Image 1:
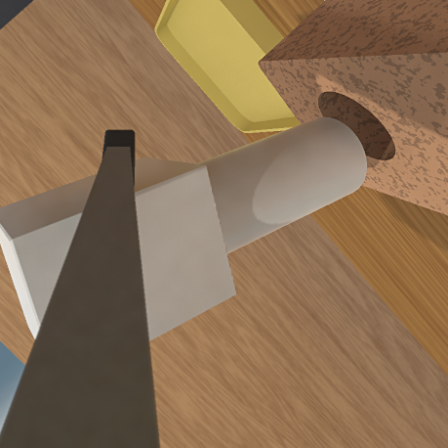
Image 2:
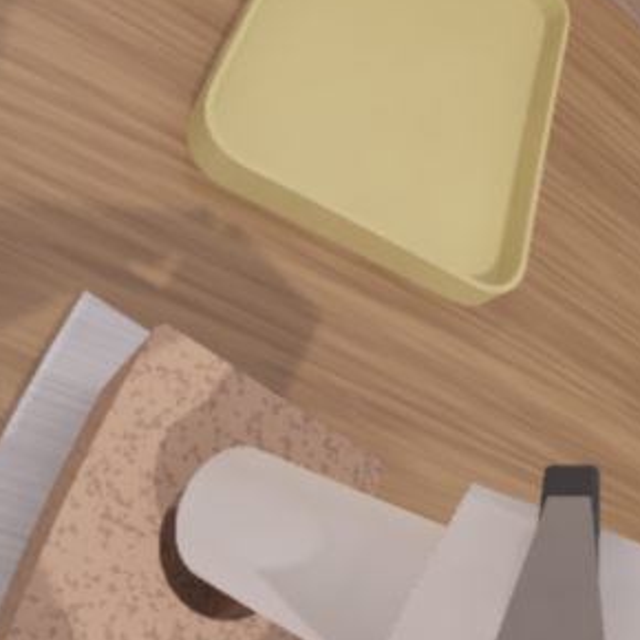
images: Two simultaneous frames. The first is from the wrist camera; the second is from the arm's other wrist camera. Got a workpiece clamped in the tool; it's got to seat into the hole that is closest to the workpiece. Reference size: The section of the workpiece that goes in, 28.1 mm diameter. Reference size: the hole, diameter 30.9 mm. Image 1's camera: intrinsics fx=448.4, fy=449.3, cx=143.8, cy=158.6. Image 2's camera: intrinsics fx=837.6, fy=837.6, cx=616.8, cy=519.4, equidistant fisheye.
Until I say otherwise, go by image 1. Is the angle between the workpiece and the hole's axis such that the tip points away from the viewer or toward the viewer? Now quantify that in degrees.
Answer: away, 27°

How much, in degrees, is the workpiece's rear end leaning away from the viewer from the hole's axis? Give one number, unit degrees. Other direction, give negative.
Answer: -27

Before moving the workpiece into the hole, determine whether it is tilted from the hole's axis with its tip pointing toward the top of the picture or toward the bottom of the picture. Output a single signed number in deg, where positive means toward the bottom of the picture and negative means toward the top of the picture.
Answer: 15

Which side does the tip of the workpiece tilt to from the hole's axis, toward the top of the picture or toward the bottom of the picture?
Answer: down

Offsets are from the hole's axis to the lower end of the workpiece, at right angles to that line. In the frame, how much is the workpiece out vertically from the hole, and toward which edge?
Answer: 2 mm, toward the bottom edge

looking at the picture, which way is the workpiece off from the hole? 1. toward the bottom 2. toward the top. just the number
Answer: 1

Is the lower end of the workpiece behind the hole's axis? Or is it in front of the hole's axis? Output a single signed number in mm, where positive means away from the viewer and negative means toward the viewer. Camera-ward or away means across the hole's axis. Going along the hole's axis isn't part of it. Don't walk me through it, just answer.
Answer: 7

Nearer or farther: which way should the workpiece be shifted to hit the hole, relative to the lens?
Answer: Nearer

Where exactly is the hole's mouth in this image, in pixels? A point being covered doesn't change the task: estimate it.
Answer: [354, 126]

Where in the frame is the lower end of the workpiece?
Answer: [334, 154]

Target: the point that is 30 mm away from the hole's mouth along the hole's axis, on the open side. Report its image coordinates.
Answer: [289, 187]

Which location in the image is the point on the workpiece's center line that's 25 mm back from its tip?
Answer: [281, 177]

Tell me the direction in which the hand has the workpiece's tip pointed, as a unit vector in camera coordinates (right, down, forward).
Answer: [0.87, -0.31, 0.39]

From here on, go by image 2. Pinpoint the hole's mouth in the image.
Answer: [225, 548]

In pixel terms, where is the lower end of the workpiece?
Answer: [226, 511]

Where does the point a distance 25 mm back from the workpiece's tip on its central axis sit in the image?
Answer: [307, 552]

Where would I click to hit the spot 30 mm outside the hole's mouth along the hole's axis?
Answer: [284, 532]

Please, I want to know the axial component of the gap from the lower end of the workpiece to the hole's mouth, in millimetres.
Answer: 9 mm

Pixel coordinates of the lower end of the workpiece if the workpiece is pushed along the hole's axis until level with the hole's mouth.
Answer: [211, 517]

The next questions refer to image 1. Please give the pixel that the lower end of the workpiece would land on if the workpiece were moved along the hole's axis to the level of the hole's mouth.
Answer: [354, 136]
